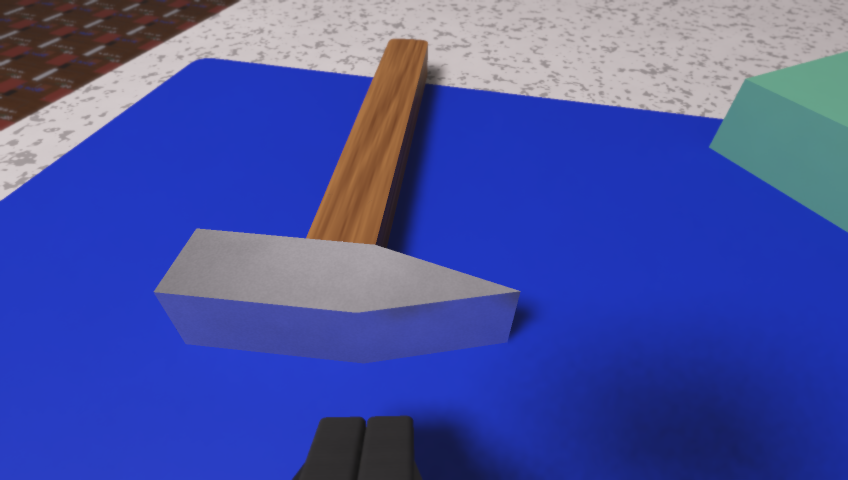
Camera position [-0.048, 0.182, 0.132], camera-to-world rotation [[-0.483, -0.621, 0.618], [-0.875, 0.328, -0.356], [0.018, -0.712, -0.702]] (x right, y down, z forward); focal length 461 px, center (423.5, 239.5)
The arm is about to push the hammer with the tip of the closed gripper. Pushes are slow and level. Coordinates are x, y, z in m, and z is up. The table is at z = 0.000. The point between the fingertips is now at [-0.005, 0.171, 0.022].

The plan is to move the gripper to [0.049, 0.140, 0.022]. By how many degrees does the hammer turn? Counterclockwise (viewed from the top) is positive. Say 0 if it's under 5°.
25
